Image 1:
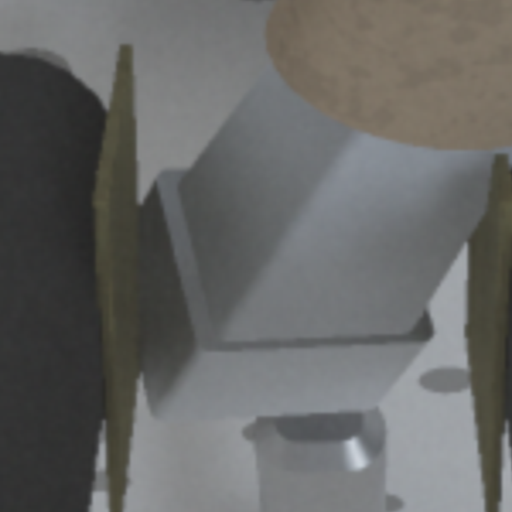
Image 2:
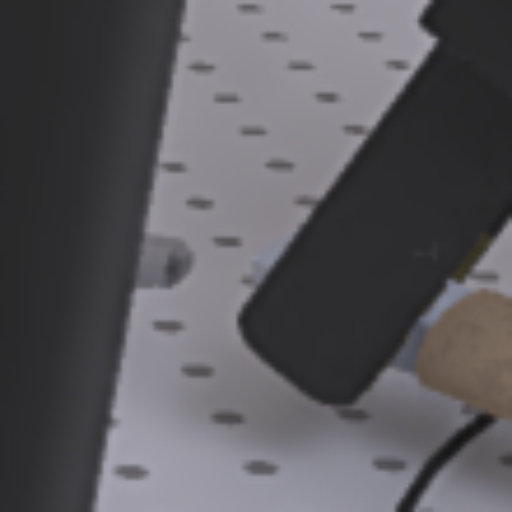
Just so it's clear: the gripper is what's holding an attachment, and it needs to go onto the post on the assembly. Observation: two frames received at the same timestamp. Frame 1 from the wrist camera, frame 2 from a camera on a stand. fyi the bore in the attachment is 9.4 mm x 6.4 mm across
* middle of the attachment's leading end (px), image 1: (245, 330)
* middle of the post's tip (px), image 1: (319, 421)
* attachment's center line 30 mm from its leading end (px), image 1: (435, 52)
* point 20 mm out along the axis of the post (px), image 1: (312, 274)
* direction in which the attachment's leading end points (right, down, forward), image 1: [-0.35, 0.51, 0.78]
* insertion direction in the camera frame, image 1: [0.03, 0.51, 0.86]
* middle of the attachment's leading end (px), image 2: (288, 270)
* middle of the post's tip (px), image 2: (186, 266)
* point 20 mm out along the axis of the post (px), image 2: (323, 289)
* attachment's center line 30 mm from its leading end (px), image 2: (459, 338)
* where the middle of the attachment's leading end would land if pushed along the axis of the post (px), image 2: (196, 254)
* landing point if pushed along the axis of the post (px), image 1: (255, 425)
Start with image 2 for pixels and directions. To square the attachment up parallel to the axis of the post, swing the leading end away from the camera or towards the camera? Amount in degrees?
towards, 20°
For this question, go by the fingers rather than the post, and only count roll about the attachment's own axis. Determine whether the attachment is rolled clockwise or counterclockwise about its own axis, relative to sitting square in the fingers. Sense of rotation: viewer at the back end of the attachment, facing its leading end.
counterclockwise
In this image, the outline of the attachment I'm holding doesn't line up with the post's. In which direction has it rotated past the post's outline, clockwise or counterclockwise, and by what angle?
Counterclockwise, 14°.
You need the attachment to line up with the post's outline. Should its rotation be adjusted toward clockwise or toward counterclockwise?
It should be adjusted toward clockwise.
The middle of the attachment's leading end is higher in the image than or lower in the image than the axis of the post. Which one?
higher
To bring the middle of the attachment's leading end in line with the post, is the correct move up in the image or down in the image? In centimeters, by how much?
down, 0.2 cm
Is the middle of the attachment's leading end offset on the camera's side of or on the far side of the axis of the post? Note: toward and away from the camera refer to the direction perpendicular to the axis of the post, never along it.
far side
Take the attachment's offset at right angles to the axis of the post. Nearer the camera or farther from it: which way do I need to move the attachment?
Nearer the camera.
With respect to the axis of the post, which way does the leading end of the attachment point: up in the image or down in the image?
up
